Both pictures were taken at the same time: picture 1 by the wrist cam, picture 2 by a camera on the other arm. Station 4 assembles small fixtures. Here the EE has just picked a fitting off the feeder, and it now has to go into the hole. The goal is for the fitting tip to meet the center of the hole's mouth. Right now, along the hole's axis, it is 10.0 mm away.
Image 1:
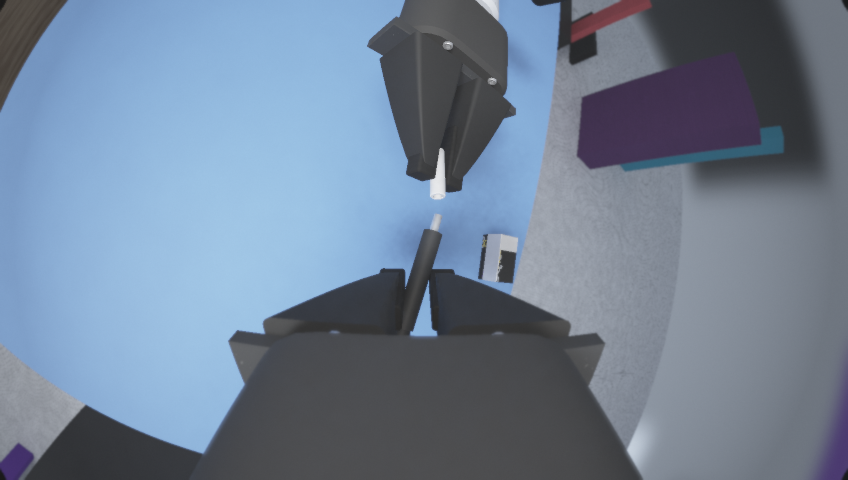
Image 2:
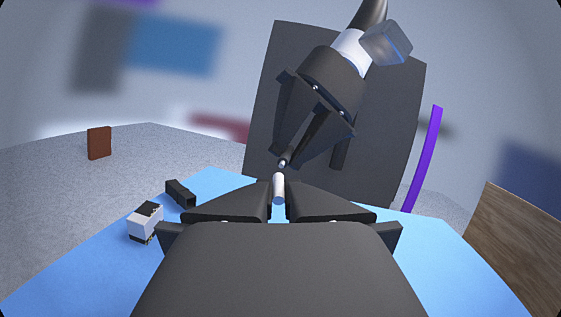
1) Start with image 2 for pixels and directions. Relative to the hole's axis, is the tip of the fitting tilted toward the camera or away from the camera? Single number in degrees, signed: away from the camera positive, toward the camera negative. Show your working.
Tip at (281, 165)
50 mm back along its center line: (289, 150)
If it were straight, that would be at (280, 137)
The difference has a component of 12.3 px away from the camera
At about 0.97 px/mm, that's 12.3 / 0.97 = 12.7 mm
Its back end leans asin(12.7 / 50) = 15° that way, so its tip points toward the camera
Answer: -15

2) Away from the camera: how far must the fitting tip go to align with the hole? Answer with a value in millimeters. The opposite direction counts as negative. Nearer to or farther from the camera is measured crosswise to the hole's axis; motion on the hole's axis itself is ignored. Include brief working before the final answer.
Image 2: tip at (281, 165), hole at (278, 176)
Image 1: tip at (438, 215), hole at (437, 196)
Let g be the gap along the axis, d the offset away from image 2's camera, and s the offset to the right in image 2
s ≈ 1.9 mm
In image 2 it looks 7.3 mm out along the axis: 0.57 g - 0.82 d + 0.01 s = 7.3
In image 1 it looks 7.8 mm out along the axis: 0.9 g + 0.3 d - 0.31 s = 7.8
Solving: g = 10.0 mm, d = -1.9 mm
Answer: 1.9

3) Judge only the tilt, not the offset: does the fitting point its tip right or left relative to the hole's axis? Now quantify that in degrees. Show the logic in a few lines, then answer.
Tip at (281, 165)
50 mm back along its center line: (289, 150)
If it were straight, that would be at (280, 137)
The difference has a component of 8.6 px right
At about 1.08 px/mm, that's 8.6 / 1.08 = 8.0 mm
Its back end leans asin(8.0 / 50) = 9° that way, so its tip points left
Answer: left, 9°

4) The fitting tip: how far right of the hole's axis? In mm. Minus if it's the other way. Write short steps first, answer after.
Tip at (281, 165), hole at (278, 176)
Gap along the axis ≈ 10.0 mm
Pushed straight in, it lands at (281, 173)
Its miss has a component of 2.9 px right
Scale that way ≈ 1.53 px/mm
Offset = 2.9 / 1.53 = 1.9 mm
Answer: 1.9

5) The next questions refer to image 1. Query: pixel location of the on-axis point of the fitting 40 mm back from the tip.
(409, 307)

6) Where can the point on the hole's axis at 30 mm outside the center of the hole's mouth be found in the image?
(438, 263)

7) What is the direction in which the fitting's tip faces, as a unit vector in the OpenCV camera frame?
[0.29, -0.93, 0.21]

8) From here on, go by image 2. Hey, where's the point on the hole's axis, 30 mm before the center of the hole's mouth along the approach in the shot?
(278, 154)

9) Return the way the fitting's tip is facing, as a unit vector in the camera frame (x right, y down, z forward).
[-0.15, 0.25, -0.96]

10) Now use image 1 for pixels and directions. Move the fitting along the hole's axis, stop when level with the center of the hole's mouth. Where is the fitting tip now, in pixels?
(437, 193)

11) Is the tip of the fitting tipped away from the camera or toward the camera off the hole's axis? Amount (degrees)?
toward, 4°

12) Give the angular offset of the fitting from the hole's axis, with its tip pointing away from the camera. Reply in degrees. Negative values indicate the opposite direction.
-4

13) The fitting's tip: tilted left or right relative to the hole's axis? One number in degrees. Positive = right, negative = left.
17

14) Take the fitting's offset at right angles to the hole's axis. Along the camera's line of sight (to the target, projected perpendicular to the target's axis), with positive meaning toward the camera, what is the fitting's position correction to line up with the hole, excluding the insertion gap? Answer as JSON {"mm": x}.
{"mm": -2.7}
